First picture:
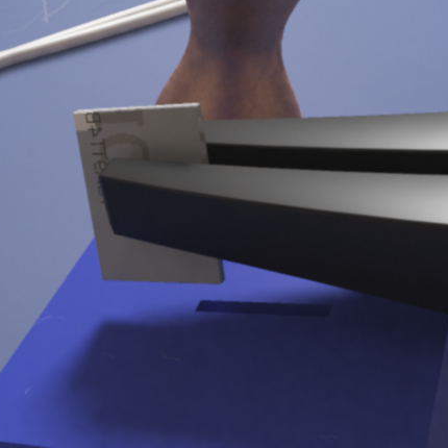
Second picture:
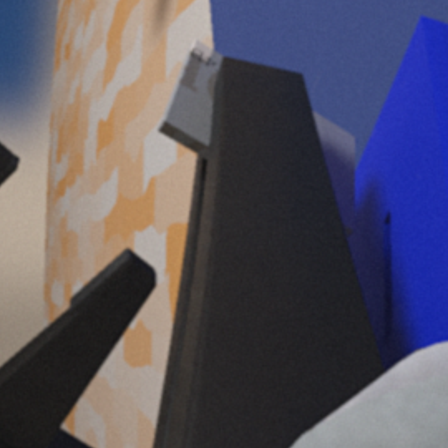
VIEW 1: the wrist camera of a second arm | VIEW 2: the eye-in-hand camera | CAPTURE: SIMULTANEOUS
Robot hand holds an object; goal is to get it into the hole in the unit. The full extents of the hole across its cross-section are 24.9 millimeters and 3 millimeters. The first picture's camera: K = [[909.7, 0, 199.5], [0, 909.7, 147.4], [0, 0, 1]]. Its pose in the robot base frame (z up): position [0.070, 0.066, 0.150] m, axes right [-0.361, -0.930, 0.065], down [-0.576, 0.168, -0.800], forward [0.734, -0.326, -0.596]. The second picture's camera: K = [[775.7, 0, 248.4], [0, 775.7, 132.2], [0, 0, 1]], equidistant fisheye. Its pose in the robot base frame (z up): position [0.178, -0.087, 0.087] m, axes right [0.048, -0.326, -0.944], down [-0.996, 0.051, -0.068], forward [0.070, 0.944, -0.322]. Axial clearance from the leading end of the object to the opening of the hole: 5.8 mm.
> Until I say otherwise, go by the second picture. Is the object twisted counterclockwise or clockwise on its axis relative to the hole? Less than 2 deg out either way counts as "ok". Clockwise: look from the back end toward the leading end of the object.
ok
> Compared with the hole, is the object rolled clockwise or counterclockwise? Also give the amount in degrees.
0 deg
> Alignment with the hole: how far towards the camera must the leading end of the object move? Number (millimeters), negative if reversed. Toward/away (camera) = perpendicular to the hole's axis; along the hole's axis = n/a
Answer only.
13.9
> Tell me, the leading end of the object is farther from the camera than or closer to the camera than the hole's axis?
farther
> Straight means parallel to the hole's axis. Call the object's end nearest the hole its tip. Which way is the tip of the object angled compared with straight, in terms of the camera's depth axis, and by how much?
Away from the camera, 12°
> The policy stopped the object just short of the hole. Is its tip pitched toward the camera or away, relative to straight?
Its tip is pitched away from the camera.
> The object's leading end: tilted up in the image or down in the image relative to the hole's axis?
down
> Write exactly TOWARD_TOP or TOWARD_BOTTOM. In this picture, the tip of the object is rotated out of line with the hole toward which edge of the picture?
TOWARD_BOTTOM
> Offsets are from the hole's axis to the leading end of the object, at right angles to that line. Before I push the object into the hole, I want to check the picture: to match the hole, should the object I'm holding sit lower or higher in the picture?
lower
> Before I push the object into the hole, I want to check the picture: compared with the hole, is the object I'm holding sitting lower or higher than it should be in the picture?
higher
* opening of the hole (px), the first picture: (261, 308)
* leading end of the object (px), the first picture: (162, 280)
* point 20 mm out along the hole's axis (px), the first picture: (233, 216)
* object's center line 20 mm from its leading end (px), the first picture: (145, 174)
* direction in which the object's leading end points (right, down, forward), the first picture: [0.14, 0.96, 0.22]
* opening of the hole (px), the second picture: (387, 272)
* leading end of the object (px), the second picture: (351, 184)
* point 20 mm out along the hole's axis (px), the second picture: (251, 235)
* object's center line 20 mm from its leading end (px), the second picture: (245, 121)
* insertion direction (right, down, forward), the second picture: [0.96, 0.28, 0.04]
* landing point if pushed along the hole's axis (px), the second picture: (385, 194)
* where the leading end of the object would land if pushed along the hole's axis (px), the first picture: (171, 304)
